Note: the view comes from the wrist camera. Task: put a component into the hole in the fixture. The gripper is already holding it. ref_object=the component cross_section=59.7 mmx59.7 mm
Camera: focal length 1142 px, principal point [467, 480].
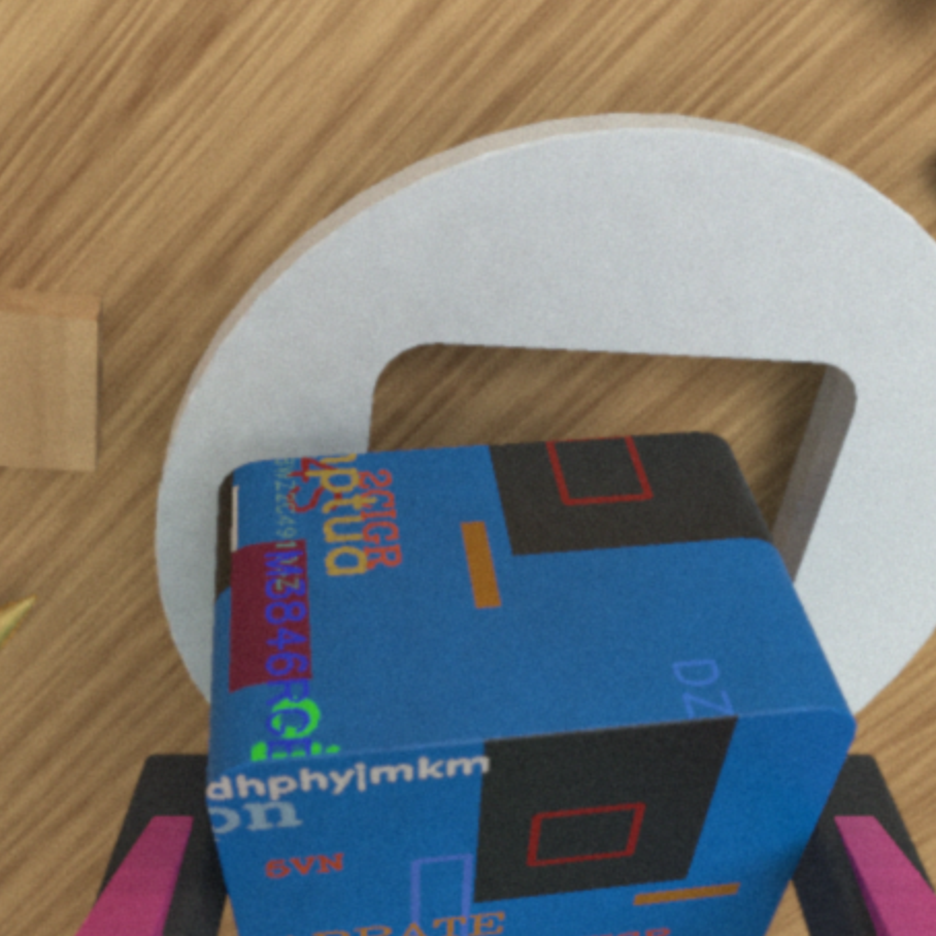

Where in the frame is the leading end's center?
[474, 617]

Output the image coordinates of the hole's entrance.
[588, 559]

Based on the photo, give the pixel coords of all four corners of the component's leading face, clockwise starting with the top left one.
[211, 461], [741, 426], [664, 730], [262, 769]

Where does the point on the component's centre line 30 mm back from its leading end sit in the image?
[511, 825]

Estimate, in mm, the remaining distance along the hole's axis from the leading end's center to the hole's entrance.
8.5 mm

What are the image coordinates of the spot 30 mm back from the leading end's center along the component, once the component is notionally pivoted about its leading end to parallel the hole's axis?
[516, 797]

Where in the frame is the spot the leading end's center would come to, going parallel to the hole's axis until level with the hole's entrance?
[465, 577]

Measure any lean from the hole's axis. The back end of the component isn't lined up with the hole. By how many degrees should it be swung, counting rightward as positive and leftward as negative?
+3°

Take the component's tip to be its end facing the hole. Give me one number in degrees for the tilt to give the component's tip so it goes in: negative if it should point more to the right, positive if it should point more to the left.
+3°

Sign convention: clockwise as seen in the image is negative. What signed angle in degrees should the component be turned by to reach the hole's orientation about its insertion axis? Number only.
-7

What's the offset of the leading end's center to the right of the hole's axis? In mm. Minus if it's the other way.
-16.7

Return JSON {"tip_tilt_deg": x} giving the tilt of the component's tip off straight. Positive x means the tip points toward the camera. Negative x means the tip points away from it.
{"tip_tilt_deg": 9}

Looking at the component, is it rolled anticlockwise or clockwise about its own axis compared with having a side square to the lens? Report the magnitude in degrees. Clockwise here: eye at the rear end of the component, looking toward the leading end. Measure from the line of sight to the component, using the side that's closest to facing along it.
Clockwise, 9°
